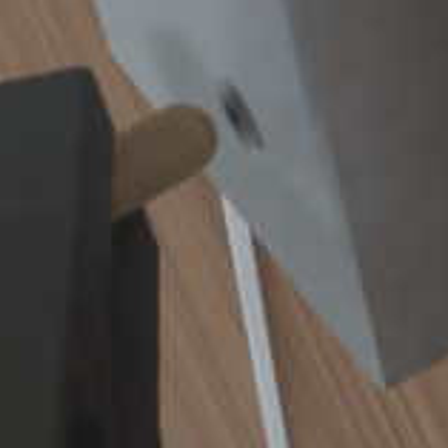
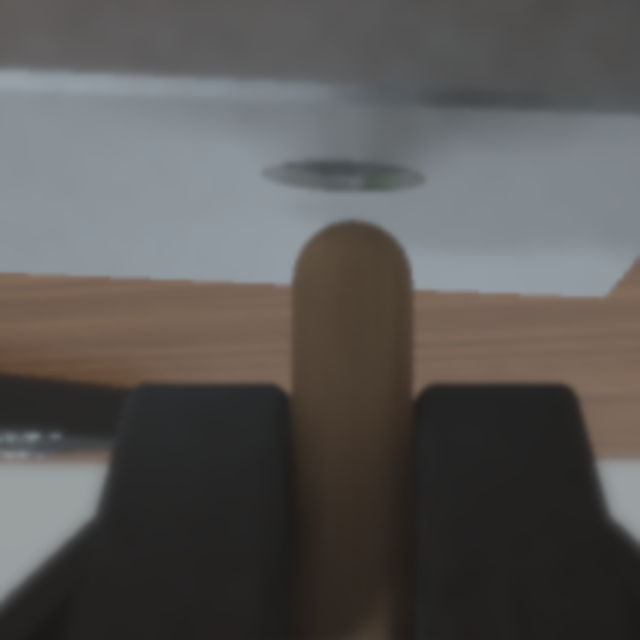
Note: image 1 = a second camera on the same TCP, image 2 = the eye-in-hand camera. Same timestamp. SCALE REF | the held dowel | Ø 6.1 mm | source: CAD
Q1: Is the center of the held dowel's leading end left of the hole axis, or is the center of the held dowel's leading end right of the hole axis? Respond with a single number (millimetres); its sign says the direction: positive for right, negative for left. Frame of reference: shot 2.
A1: 0.5

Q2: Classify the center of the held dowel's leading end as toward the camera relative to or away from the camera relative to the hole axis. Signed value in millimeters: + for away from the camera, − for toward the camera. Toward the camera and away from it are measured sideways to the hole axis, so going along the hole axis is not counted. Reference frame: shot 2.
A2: 1.8

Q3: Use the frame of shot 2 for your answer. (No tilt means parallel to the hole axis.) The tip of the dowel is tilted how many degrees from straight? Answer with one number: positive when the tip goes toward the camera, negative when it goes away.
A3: -3°

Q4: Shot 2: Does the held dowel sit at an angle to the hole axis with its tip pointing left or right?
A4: left

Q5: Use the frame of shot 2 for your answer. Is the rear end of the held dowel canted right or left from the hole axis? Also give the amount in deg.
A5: right, 2 degrees
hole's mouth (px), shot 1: (240, 117)
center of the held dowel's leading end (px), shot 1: (211, 121)
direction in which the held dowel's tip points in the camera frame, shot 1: [0.84, -0.46, 0.28]
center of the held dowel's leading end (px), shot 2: (352, 222)
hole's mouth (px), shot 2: (343, 176)
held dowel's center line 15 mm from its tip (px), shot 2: (352, 527)
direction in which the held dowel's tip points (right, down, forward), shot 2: [0.00, -0.93, 0.36]
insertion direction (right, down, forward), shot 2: [0.04, -0.95, 0.31]
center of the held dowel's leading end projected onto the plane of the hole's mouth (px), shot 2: (354, 184)
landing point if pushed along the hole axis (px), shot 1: (231, 111)
